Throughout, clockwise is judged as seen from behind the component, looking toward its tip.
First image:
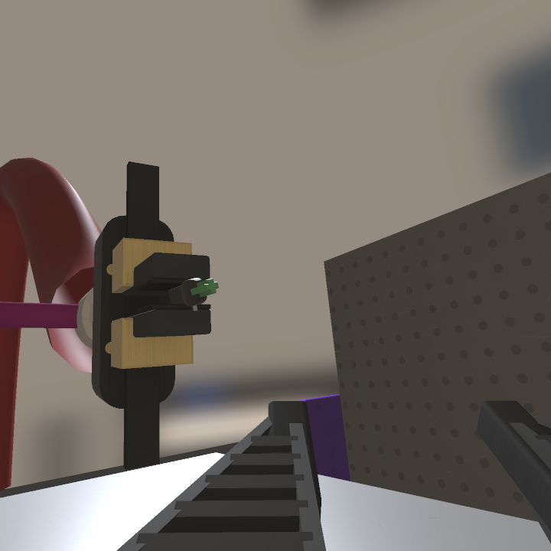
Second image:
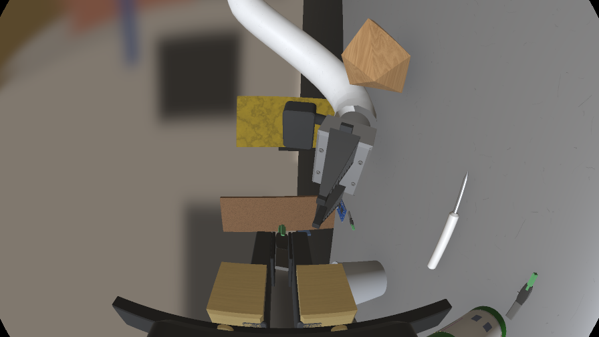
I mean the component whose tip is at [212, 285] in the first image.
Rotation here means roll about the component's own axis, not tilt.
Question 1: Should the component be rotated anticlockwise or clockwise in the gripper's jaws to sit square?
anticlockwise
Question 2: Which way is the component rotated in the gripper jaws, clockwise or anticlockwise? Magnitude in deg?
clockwise, 14.1 degrees
